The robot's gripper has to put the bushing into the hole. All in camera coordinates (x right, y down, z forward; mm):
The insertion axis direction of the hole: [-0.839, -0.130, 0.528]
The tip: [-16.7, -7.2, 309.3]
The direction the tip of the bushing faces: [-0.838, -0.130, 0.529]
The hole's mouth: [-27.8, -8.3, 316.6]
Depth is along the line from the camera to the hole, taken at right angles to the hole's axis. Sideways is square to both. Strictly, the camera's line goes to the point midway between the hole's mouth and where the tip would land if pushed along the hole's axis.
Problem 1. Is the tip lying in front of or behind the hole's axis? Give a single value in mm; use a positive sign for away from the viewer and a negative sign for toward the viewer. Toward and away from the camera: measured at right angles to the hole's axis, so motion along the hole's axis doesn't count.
-0.3
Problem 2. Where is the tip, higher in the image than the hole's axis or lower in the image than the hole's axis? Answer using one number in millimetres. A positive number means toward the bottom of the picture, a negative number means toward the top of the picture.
-0.7
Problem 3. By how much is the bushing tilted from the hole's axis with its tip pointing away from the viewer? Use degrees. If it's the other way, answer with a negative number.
0.0
